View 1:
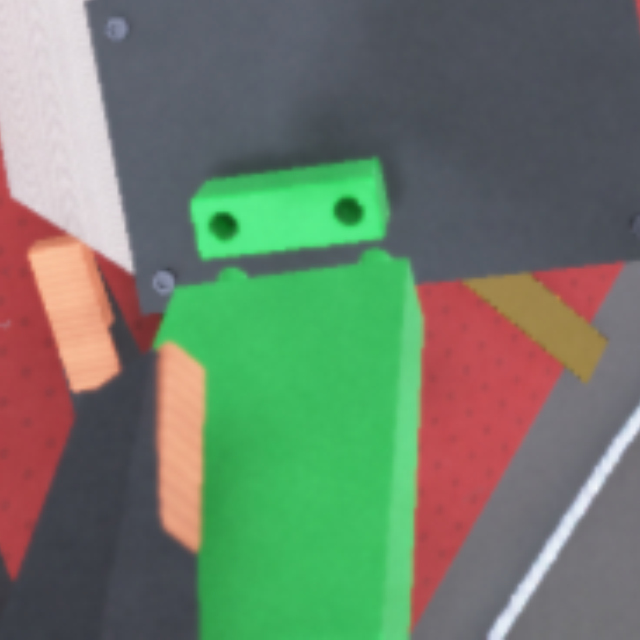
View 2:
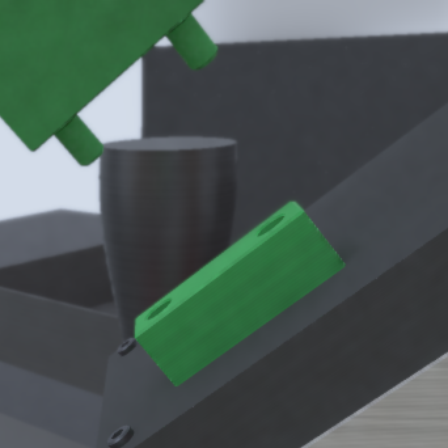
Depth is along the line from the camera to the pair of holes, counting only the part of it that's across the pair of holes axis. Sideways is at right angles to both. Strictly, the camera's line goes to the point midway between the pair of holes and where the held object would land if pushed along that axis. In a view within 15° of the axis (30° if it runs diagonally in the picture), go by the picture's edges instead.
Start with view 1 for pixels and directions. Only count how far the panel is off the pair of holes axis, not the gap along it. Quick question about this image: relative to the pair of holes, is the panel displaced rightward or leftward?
It's displaced rightward.
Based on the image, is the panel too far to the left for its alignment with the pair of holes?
No
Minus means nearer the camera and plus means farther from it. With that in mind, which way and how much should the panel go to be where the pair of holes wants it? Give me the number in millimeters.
+4.2 mm
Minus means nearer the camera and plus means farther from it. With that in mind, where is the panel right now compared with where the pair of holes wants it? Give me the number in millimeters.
-4.2 mm
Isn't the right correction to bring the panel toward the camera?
No
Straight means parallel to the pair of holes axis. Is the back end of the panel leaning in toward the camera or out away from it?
away
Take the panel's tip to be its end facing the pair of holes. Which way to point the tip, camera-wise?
Away from the camera.
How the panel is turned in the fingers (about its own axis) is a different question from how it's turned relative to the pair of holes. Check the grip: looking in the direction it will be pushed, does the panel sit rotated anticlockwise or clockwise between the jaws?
It sits rotated clockwise between the jaws.
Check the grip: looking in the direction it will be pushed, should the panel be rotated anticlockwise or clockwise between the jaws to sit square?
It should be rotated anticlockwise between the jaws.
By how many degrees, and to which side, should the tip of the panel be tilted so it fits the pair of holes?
6.0° to the right
